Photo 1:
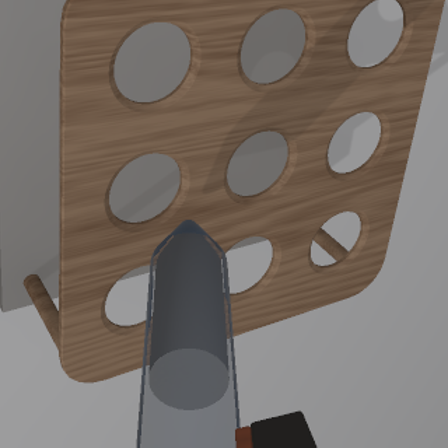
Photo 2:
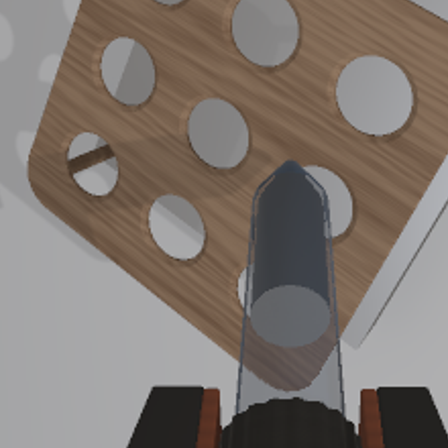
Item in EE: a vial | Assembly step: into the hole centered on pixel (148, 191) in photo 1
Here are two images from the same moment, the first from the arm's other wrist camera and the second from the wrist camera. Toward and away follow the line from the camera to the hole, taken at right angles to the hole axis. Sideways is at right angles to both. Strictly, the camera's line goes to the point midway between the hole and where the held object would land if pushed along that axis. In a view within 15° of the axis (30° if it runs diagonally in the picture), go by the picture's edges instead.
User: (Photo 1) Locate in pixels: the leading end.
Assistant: (188,227)
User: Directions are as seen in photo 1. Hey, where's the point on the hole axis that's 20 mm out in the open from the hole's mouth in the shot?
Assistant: (189,237)
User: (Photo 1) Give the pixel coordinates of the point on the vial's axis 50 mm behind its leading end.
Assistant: (189,380)
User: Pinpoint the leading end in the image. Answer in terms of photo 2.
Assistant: (290,167)
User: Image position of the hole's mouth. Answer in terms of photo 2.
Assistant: (315,204)
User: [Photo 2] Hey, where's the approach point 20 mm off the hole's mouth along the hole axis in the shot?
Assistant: (278,234)
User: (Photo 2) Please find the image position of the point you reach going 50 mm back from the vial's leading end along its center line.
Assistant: (290,317)
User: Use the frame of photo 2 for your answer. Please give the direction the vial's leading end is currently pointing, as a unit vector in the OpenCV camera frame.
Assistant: [0.01, -0.41, 0.91]
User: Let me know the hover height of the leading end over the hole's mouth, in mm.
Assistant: 6.3 mm
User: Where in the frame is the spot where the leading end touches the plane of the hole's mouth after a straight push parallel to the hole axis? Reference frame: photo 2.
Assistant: (301,160)
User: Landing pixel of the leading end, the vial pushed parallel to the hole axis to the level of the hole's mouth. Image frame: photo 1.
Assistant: (176,213)
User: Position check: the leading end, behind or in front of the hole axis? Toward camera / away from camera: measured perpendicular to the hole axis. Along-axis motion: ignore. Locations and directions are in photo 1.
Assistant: behind
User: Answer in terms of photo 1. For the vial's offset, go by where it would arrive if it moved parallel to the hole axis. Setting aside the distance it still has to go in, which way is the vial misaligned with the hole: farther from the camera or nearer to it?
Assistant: Farther
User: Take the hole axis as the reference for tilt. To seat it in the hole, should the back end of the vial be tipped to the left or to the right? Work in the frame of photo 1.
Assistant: right
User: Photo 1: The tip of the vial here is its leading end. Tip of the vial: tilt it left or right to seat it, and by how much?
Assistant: Left by 22°
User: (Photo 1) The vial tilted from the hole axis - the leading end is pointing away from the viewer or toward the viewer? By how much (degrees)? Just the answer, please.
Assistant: away, 20 degrees
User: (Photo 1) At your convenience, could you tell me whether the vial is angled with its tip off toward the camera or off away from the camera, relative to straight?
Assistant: Away
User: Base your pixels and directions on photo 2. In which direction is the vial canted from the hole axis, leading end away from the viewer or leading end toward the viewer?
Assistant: away
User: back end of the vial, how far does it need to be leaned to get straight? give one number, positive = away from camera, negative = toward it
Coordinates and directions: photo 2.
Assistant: +11°
